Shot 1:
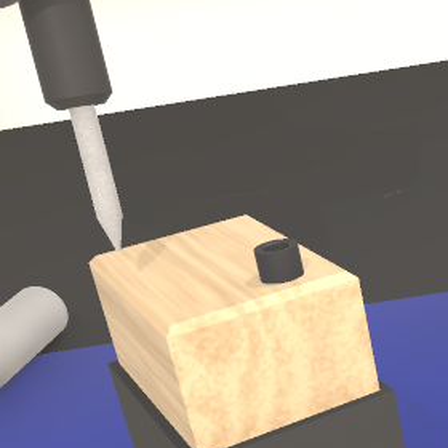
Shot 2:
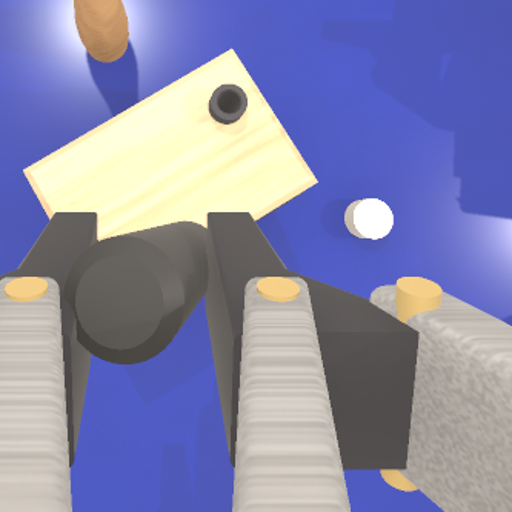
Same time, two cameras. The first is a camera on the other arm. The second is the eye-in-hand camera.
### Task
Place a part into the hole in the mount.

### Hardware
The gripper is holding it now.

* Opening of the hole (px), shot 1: (275, 246)
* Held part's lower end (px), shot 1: (118, 251)
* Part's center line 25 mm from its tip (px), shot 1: (89, 137)
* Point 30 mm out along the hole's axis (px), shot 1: (244, 107)
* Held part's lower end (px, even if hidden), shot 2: (204, 245)
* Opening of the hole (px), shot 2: (229, 101)
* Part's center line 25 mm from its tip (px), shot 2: (191, 253)
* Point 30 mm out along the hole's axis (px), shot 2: (246, 73)
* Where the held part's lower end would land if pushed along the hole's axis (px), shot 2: (203, 245)
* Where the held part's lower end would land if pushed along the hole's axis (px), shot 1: (120, 255)

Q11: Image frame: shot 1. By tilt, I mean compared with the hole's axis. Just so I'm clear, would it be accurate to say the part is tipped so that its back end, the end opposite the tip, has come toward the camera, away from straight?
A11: No

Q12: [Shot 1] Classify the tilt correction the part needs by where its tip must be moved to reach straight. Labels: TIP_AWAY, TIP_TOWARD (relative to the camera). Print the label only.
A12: TIP_AWAY

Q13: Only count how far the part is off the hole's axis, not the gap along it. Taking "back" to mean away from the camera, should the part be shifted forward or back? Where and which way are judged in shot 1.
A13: forward

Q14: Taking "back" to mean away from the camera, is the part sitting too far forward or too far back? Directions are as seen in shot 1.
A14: too far back

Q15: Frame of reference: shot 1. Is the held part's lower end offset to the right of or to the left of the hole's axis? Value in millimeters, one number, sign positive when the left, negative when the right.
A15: +32.3

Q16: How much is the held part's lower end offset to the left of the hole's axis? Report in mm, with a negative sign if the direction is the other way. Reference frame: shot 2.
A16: +7.1

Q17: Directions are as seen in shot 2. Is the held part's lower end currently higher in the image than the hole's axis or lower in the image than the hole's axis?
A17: Lower

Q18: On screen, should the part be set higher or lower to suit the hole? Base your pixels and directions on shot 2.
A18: higher
